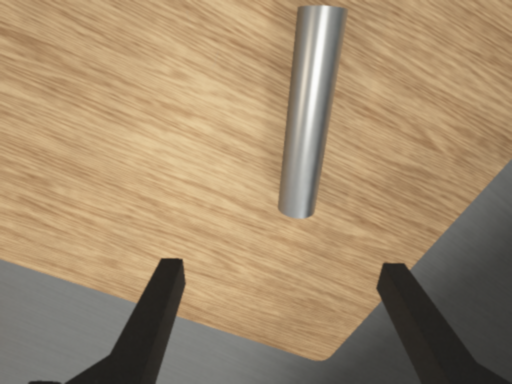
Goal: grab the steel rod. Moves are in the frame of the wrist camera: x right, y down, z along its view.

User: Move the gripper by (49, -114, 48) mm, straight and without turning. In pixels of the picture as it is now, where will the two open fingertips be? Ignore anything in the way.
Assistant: (298, 30) and (433, 33)

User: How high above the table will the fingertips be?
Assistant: 35 mm

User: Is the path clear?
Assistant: Yes.
